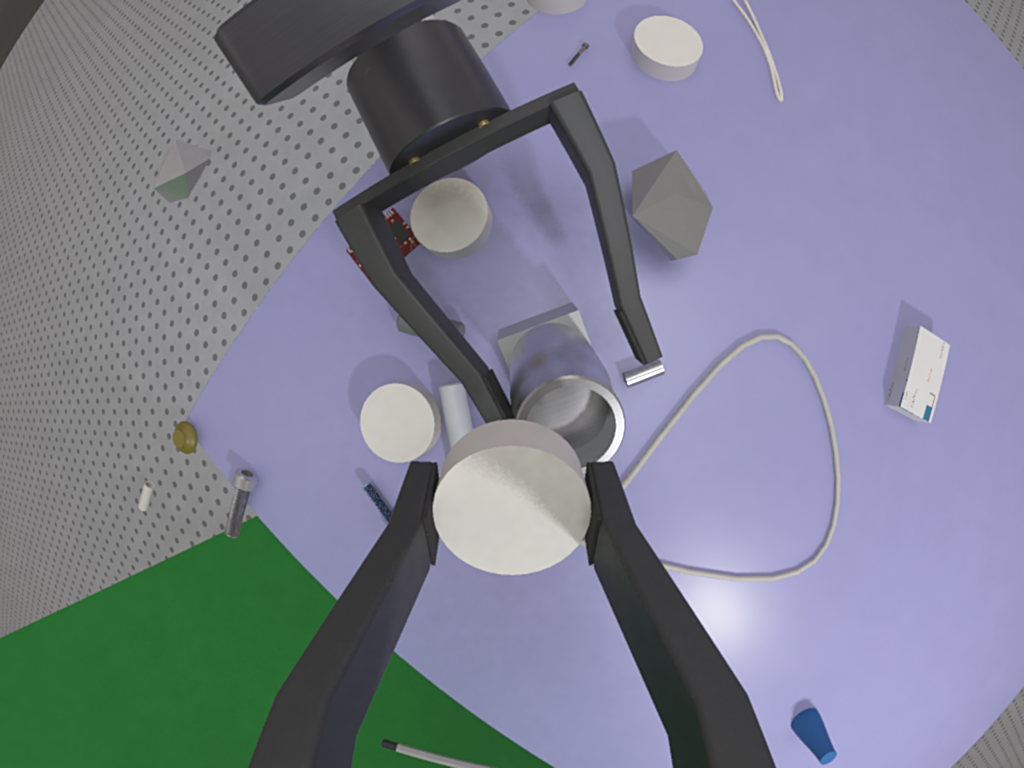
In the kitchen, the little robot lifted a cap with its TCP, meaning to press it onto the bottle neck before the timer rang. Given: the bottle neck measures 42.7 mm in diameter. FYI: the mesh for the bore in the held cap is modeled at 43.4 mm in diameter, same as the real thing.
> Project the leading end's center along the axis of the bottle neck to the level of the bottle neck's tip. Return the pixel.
(512, 450)

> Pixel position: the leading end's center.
(512, 484)

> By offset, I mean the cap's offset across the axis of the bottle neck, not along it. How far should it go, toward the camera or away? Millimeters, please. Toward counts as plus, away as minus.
+5.6 mm

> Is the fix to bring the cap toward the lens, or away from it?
Toward the lens, 5.6 mm.

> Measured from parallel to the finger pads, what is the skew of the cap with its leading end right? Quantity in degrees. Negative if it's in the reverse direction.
0.1

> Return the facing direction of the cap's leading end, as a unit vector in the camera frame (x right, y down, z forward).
[0.00, -0.32, 0.95]

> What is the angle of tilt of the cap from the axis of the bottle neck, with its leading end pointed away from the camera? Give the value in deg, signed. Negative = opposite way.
0.1

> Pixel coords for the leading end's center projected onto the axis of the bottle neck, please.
(579, 460)

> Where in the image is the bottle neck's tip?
(571, 429)

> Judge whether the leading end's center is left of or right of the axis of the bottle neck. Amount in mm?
Left, 23.5 mm

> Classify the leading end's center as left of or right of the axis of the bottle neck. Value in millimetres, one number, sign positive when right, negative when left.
-23.5

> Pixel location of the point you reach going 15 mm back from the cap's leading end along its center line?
(511, 508)
